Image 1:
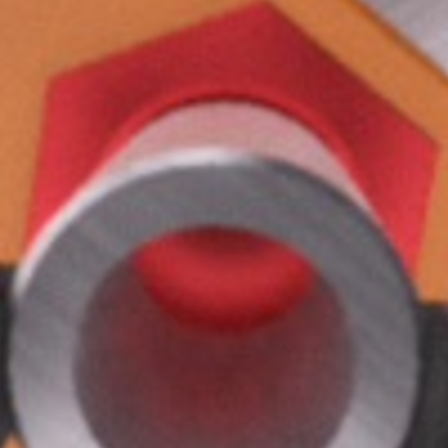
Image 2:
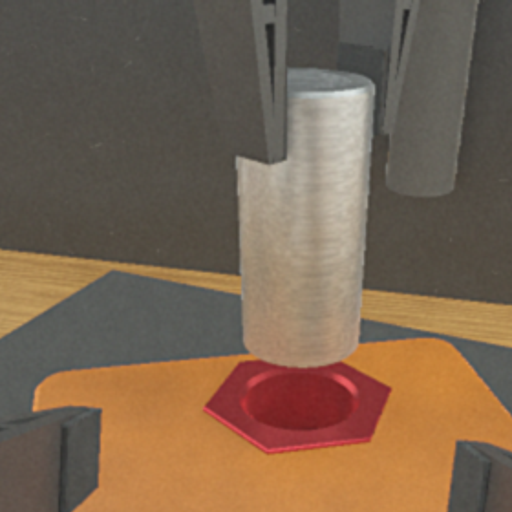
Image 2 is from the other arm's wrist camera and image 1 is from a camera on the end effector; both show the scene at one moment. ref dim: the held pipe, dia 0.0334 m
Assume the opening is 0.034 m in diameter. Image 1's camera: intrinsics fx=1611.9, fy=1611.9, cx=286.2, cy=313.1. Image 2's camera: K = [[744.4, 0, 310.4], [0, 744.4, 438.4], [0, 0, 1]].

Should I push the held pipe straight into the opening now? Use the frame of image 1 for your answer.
Yes. It's lined up and straight, so slide it straight in.
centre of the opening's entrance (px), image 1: (226, 223)
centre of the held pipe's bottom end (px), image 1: (225, 245)
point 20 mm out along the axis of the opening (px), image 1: (224, 244)
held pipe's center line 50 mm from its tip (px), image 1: (218, 322)
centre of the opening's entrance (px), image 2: (299, 396)
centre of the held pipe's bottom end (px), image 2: (300, 338)
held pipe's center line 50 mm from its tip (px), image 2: (303, 160)
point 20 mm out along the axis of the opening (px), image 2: (300, 338)
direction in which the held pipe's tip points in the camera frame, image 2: [-0.02, 0.82, 0.58]
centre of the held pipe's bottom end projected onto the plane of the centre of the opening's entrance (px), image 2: (300, 396)
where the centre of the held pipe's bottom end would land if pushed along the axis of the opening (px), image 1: (226, 224)
